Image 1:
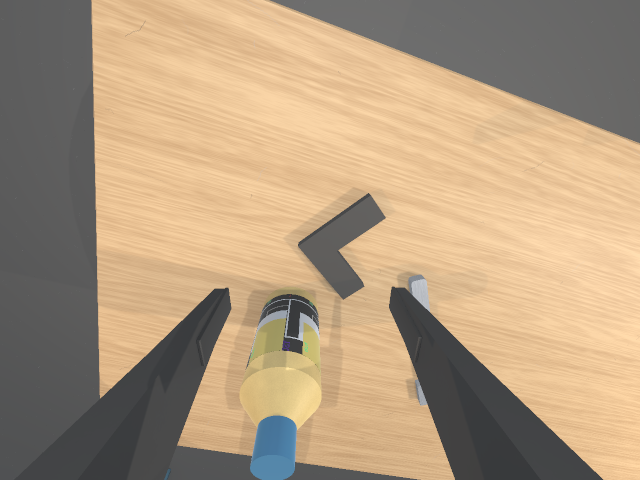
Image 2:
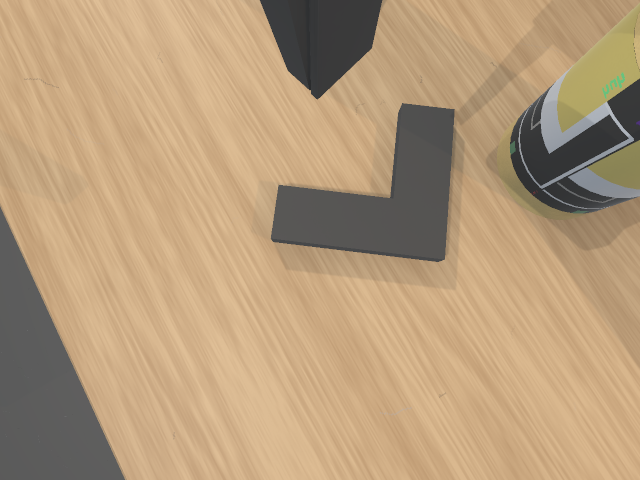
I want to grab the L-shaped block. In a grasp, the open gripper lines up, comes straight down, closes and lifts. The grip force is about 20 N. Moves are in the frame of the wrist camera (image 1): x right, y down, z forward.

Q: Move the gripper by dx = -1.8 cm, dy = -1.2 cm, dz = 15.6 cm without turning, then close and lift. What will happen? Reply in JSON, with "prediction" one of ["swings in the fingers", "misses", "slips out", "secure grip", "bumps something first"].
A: {"prediction": "bumps something first"}

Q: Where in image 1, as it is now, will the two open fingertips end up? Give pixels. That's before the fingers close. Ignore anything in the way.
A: (264, 253) and (334, 253)

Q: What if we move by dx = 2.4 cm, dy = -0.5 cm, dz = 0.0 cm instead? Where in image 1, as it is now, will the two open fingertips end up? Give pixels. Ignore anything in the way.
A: (281, 287) and (440, 286)

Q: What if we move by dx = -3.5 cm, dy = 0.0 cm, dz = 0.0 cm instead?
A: (156, 298) and (318, 297)
